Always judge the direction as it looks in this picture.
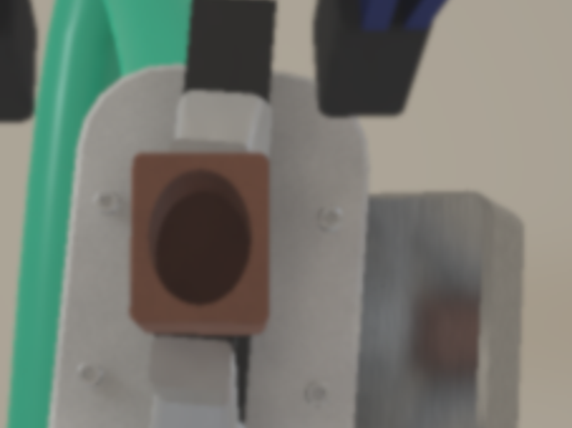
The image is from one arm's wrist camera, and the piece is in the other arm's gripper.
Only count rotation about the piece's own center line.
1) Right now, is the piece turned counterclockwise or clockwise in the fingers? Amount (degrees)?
4° counterclockwise
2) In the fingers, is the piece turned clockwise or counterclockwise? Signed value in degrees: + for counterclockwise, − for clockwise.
4
